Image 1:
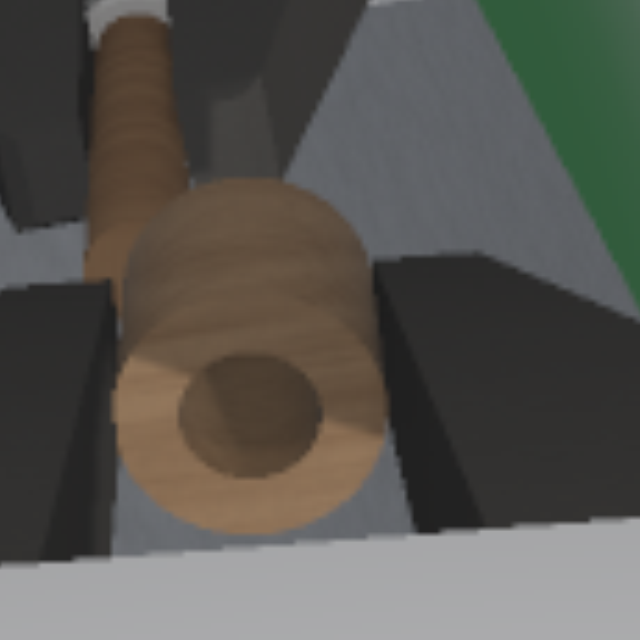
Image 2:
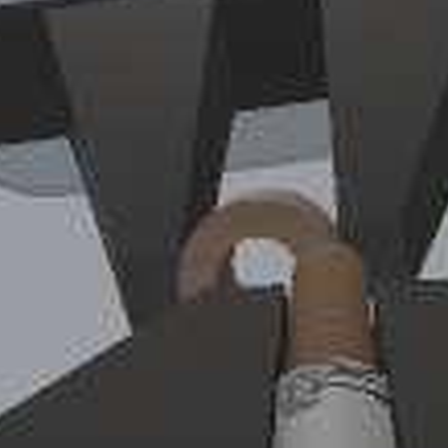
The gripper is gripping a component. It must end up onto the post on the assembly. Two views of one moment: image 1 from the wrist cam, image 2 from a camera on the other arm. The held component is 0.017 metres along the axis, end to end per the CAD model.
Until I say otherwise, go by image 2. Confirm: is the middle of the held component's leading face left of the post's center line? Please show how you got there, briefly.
Leading end at [258, 279], post at [329, 279]
Gap along the axis ≈ 4.7 mm
Pushed straight on, it lands at [256, 289]
Its miss has a component of 72.3 px left
Scale that way ≈ 10.5 px/mm
Offset = 72.3 / 10.5 = 6.9 mm
=> yes

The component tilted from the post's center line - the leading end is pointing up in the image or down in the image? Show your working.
Leading end at [258, 279]
10 mm back along its center line: [266, 269]
If it were straight, that would be at [261, 260]
The difference has a component of 8.6 px down in the image
At about 9.56 px/mm, that's 8.6 / 9.56 = 0.9 mm
Its tail end leans asin(0.9 / 10) = 5° that way, so its leading end points up in the image
=> up

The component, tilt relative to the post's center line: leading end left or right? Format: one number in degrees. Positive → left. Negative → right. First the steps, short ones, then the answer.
Leading end at [258, 279]
10 mm back along its center line: [266, 269]
If it were straight, that would be at [261, 260]
The difference has a component of 5.4 px right
At about 9.74 px/mm, that's 5.4 / 9.74 = 0.6 mm
Its tail end leans asin(0.6 / 10) = 3° that way, so its leading end points left
=> 3

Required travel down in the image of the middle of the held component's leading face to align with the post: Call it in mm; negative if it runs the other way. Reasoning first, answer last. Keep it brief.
Leading end at [258, 279], post at [329, 279]
Gap along the axis ≈ 4.7 mm
Pushed straight on, it lands at [256, 289]
Its miss has a component of 10.4 px down in the image
Scale that way ≈ 10.3 px/mm
Offset = 10.4 / 10.3 = 1.0 mm
=> -1.0
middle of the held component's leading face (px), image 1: [248, 289]
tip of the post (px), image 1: [138, 273]
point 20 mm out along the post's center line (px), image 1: [139, 391]
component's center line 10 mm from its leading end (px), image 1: [249, 363]
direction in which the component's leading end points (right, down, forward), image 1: [-0.01, -0.41, 0.91]
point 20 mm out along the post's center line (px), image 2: [328, 241]
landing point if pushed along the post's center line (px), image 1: [245, 265]

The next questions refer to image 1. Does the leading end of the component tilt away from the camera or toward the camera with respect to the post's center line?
toward

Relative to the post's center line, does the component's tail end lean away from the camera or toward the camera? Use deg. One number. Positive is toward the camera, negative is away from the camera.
-6
